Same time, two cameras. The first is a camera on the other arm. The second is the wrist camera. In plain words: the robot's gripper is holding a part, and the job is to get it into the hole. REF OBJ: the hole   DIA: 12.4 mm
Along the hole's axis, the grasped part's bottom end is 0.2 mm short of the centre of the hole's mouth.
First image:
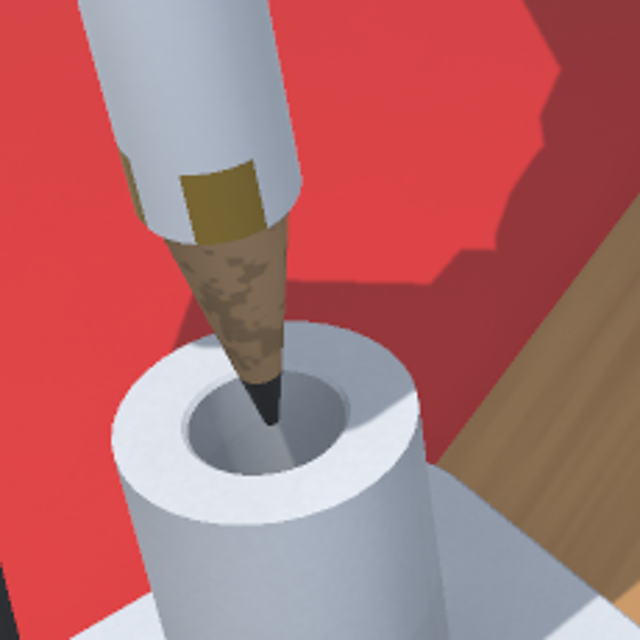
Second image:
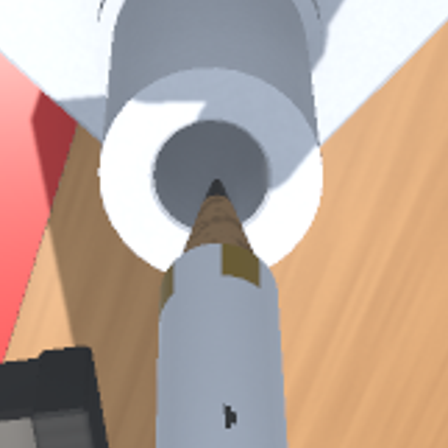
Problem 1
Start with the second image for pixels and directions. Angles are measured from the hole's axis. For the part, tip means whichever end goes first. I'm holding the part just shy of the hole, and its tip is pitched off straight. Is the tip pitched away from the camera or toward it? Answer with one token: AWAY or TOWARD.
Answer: TOWARD

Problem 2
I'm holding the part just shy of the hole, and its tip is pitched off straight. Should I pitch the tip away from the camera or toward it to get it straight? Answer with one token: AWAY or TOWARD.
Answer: AWAY

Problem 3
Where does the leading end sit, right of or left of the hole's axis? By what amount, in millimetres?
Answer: 0.6 mm right

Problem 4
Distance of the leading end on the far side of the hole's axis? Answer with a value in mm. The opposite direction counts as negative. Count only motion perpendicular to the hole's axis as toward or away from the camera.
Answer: 0.5
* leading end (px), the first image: (271, 420)
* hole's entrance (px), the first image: (266, 417)
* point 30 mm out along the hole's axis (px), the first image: (198, 87)
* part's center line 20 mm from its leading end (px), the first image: (225, 222)
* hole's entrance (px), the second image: (211, 178)
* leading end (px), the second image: (216, 184)
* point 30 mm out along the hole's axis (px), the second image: (212, 310)
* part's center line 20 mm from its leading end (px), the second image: (218, 281)
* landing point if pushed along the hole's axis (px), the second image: (216, 183)
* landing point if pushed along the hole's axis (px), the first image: (271, 422)

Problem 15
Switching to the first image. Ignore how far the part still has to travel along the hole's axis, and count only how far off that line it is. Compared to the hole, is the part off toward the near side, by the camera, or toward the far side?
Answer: Toward the near side, 0.7 mm.

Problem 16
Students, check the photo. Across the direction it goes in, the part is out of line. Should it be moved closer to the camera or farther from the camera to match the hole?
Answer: Farther
